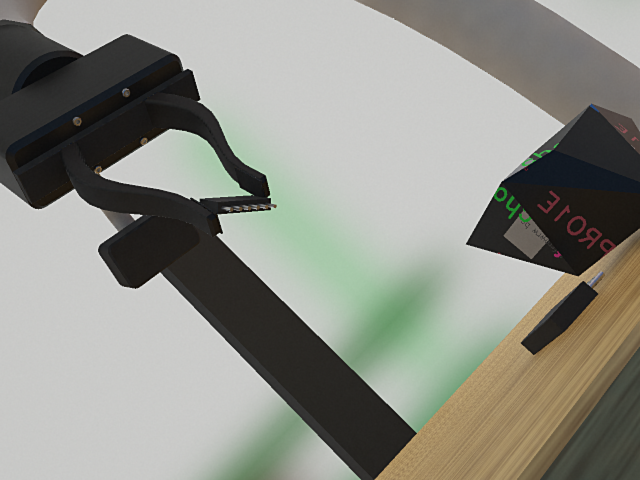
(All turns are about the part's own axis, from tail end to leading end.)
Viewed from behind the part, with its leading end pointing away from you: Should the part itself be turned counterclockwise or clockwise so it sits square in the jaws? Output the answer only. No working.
clockwise
